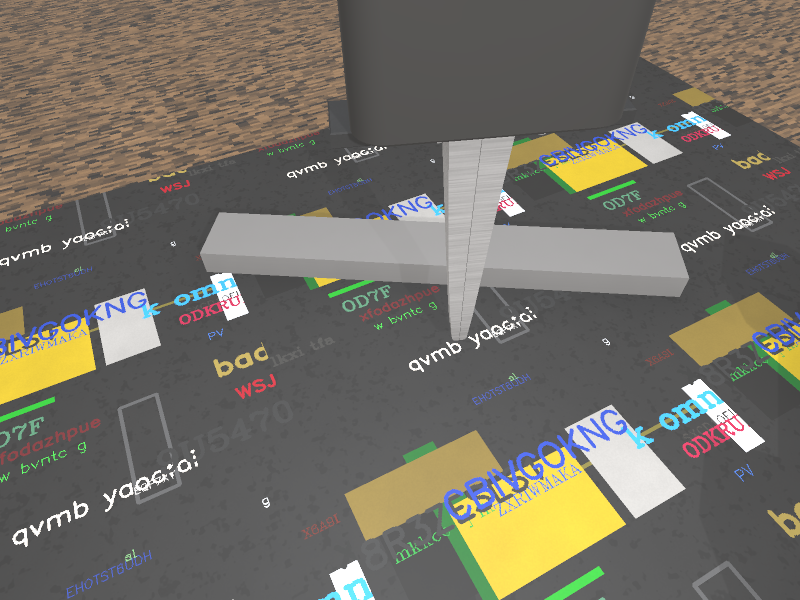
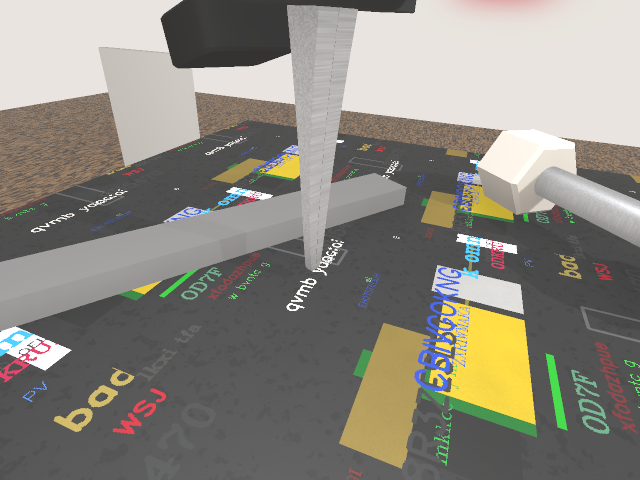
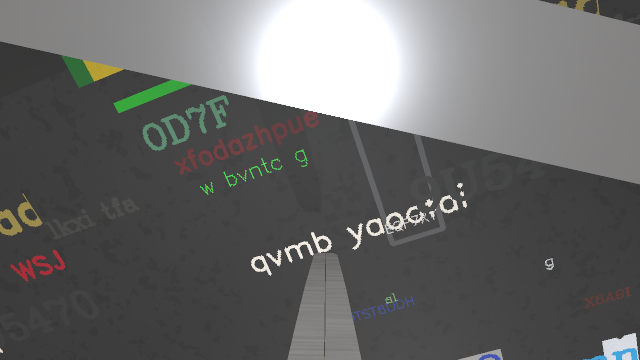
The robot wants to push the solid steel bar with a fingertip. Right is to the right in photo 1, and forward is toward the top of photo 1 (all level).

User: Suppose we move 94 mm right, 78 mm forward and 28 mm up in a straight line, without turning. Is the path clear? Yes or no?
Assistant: Yes
